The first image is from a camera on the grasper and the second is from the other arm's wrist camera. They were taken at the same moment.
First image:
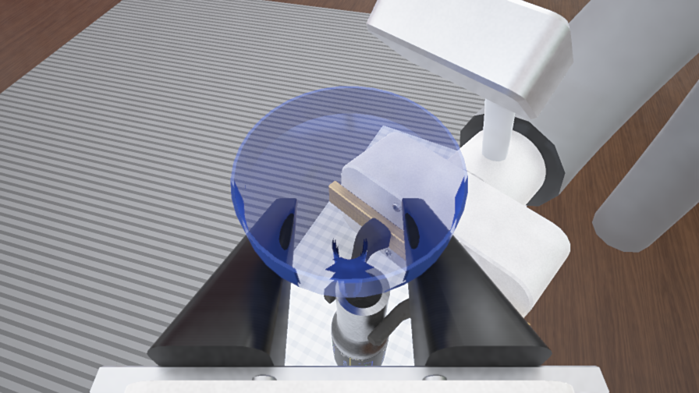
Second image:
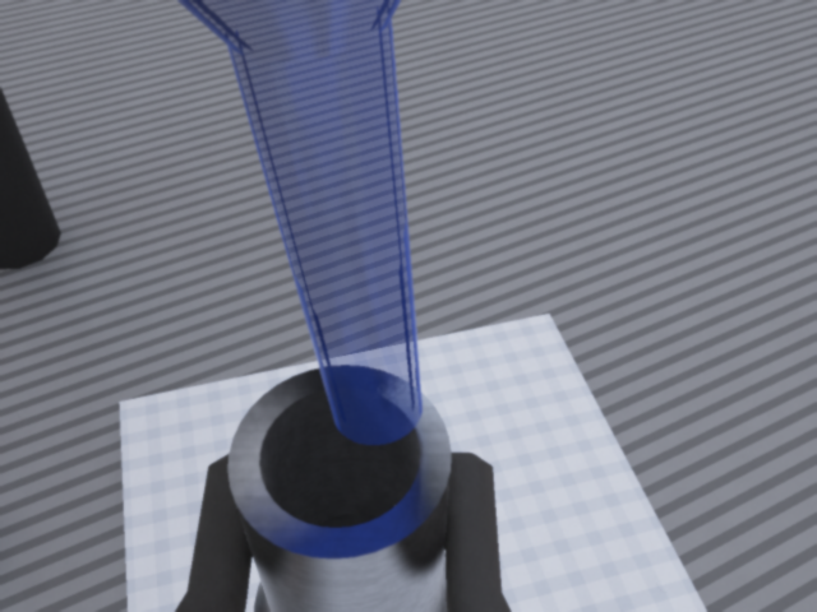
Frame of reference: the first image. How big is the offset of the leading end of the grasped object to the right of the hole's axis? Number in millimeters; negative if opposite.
-5.6
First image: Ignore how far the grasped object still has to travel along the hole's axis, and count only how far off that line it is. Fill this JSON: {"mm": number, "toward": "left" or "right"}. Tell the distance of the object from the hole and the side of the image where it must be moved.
{"mm": 5.6, "toward": "right"}
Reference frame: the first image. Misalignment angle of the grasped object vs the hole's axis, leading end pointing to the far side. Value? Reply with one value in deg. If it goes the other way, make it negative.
7.8
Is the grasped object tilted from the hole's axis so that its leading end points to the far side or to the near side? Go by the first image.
far side
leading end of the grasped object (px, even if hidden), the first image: (350, 286)
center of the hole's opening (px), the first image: (362, 289)
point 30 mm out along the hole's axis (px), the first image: (364, 254)
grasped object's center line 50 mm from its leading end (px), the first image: (349, 236)
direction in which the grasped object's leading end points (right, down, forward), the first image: [0.00, 0.52, 0.86]
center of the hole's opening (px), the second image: (340, 453)
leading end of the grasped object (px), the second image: (378, 409)
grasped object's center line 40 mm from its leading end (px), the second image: (316, 69)
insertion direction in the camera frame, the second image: [0.00, 0.66, 0.75]
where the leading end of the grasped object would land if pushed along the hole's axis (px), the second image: (378, 423)
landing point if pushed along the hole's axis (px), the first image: (350, 289)
